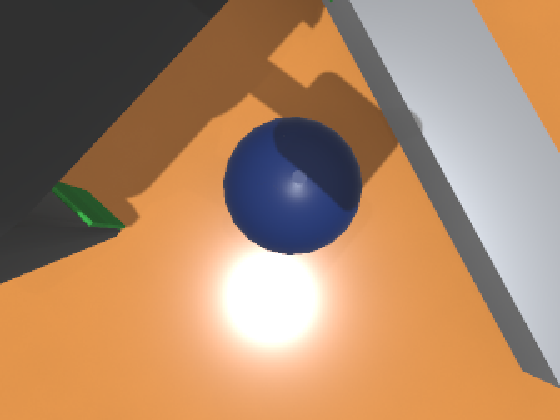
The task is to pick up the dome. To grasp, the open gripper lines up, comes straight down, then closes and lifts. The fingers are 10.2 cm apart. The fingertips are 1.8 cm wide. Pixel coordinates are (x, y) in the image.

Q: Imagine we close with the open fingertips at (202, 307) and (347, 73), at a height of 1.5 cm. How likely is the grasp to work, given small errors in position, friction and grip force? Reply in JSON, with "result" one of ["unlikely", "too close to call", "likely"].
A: {"result": "too close to call"}
